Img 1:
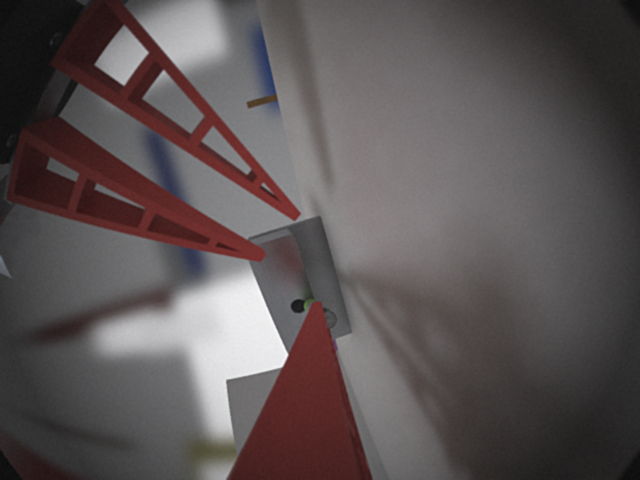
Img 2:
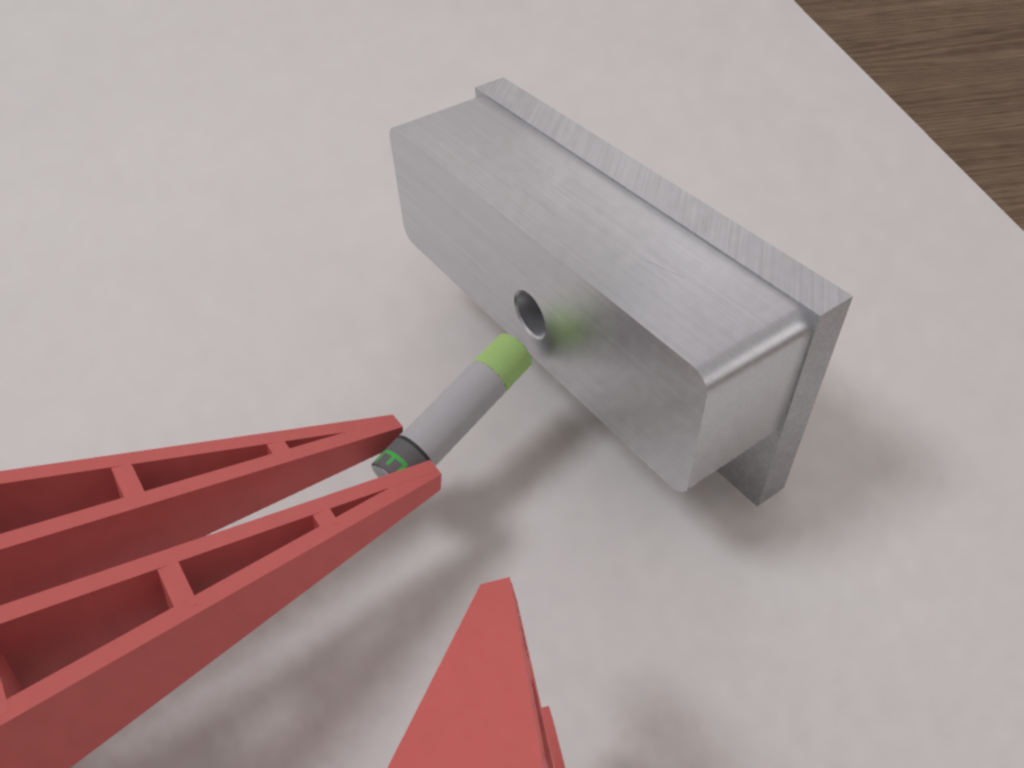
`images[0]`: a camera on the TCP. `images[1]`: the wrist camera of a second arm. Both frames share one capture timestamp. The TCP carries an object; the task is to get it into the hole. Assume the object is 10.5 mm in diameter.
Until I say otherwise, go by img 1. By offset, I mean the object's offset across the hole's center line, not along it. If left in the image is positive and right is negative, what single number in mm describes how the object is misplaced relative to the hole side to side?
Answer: -8.9 mm
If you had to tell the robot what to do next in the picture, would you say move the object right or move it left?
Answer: I'd say move it left.
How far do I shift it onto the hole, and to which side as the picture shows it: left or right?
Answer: 8.9 mm to the left
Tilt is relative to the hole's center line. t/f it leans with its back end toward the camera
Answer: true
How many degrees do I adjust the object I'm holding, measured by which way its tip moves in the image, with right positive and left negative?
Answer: 7°
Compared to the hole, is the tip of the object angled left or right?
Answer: Left.
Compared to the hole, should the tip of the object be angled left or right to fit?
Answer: Right.
